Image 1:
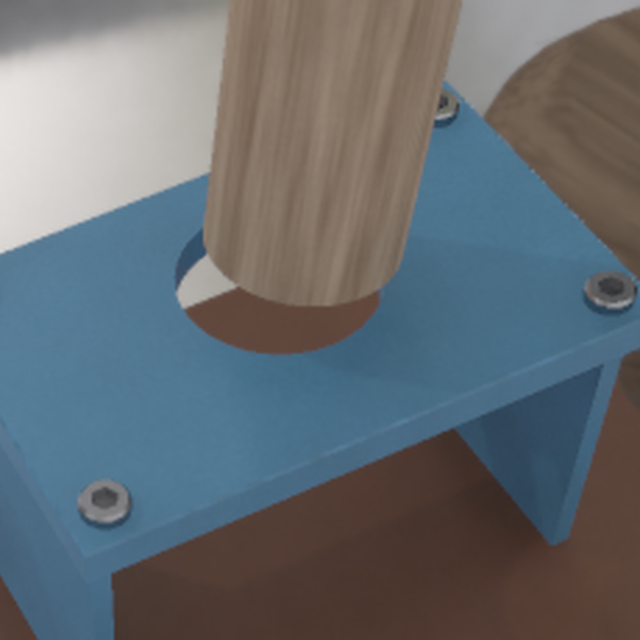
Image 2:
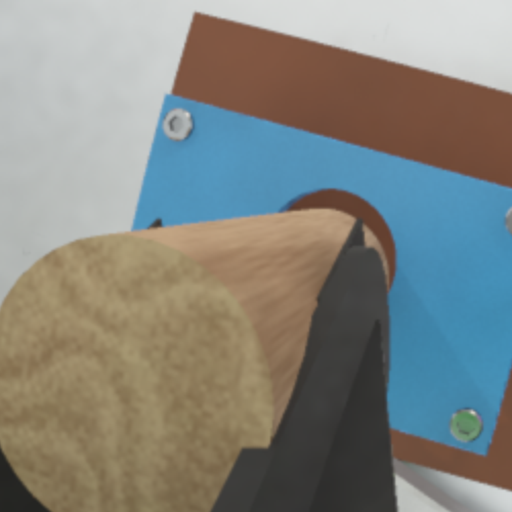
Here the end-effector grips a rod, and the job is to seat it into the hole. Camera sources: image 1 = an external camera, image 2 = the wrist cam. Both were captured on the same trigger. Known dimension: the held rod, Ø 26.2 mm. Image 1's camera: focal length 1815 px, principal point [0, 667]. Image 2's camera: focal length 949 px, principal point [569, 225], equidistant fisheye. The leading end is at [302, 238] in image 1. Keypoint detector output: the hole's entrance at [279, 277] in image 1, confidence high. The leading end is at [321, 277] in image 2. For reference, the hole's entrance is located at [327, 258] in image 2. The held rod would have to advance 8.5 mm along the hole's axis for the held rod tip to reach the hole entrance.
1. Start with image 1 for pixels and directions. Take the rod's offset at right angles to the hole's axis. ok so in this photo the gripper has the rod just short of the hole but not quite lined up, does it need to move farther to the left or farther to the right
farther to the left
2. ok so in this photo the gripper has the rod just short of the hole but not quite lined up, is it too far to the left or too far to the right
too far to the right
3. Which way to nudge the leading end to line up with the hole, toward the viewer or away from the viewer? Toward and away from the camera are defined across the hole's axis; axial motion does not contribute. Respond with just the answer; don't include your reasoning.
Away
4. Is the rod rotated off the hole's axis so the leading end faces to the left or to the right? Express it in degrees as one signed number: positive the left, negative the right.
4
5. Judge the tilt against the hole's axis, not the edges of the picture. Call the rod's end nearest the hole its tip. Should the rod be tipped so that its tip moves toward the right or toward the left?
Its tip should move toward the right.
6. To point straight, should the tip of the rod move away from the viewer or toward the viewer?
away
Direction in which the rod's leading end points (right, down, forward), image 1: [0.00, 0.60, 0.80]
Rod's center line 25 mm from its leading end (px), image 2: [297, 290]
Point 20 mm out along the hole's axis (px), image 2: [300, 265]
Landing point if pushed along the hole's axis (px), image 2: [332, 273]
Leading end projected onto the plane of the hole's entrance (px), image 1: [299, 285]
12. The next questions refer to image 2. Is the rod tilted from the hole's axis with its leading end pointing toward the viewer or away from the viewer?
Away
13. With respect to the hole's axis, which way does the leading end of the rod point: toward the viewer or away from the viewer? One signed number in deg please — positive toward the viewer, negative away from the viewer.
-6
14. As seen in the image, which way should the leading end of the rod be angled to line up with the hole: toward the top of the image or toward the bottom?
bottom
